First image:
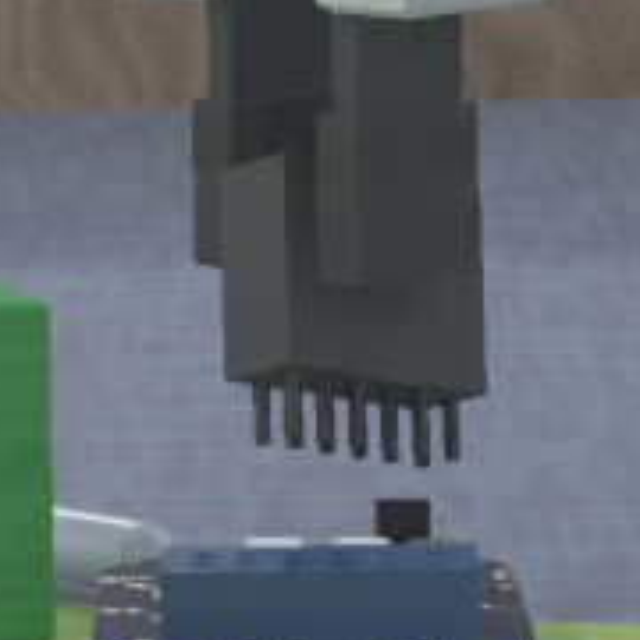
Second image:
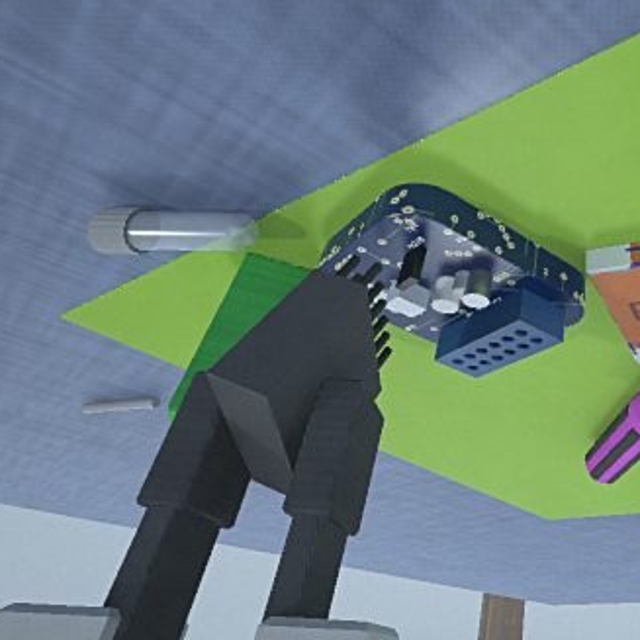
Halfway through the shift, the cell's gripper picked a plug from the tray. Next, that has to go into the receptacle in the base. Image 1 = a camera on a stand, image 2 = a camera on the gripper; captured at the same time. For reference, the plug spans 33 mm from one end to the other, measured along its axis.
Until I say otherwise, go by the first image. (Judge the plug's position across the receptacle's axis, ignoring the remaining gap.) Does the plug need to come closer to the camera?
Yes.
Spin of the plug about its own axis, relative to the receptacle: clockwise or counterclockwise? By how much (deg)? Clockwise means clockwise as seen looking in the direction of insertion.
41 degrees counterclockwise
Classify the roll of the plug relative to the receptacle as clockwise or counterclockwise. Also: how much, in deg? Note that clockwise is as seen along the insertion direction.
41 degrees counterclockwise
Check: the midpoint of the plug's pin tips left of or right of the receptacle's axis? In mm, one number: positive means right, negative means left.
4.4
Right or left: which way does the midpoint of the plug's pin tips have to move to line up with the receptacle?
Left
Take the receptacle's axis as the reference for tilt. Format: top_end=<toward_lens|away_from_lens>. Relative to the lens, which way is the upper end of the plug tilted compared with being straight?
top_end=away_from_lens
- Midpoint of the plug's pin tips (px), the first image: (358, 451)
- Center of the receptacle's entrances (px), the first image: (319, 557)
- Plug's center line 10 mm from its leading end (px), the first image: (356, 368)
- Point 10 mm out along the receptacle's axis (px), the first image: (319, 468)
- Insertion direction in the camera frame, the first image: [0.03, 0.97, 0.23]
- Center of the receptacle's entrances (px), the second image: (495, 351)
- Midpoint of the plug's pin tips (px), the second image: (373, 306)
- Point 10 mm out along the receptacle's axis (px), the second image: (490, 390)
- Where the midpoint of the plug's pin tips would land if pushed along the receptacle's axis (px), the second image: (380, 284)
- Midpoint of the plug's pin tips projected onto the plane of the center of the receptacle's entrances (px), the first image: (358, 496)
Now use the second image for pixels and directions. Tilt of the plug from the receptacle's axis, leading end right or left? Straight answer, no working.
Right
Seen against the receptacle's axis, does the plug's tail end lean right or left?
Left
